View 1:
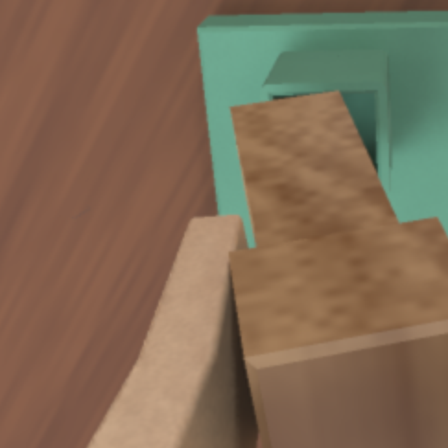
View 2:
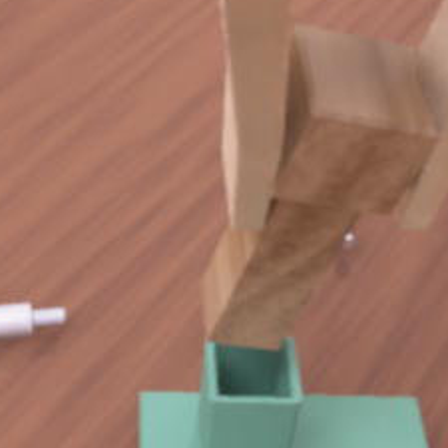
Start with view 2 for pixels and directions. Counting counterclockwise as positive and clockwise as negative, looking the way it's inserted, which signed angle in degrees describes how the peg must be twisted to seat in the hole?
-3°

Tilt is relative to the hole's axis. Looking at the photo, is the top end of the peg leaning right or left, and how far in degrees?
Right, 13°

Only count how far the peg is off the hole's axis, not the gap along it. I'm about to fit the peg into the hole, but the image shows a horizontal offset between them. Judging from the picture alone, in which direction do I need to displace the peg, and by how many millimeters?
Right, 5.3 mm.

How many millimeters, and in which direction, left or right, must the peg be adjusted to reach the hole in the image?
5.3 mm, right

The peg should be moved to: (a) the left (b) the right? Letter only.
b

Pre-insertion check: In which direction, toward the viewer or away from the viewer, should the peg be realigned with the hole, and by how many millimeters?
Toward the viewer, 2.9 mm

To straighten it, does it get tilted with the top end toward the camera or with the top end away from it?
Top away

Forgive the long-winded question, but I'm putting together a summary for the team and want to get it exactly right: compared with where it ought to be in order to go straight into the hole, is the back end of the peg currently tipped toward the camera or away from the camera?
Toward

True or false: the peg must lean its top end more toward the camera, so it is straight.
False
